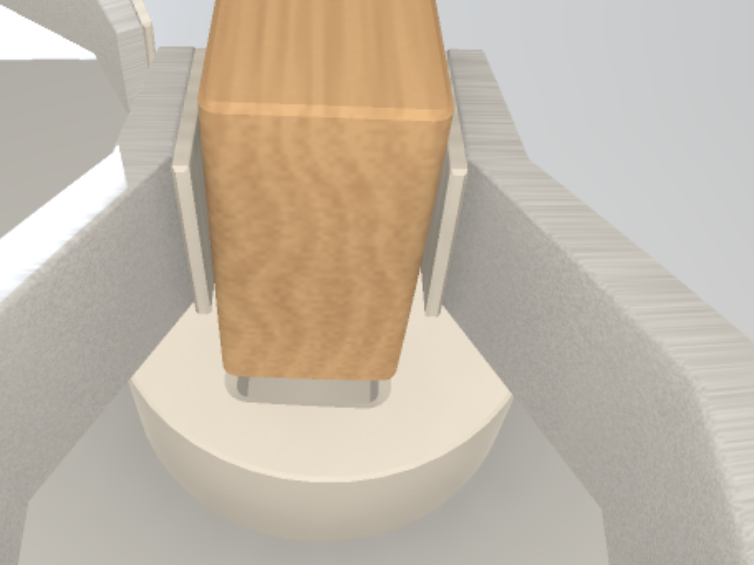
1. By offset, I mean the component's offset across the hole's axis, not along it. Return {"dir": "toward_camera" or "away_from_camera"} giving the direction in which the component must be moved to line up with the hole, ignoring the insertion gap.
{"dir": "away_from_camera"}
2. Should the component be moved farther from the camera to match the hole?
Yes
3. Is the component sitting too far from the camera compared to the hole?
No
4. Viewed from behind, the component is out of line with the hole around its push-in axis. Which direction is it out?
Counterclockwise
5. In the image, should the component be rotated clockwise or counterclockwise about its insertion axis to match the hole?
clockwise
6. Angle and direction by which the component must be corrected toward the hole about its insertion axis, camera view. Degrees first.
2° clockwise
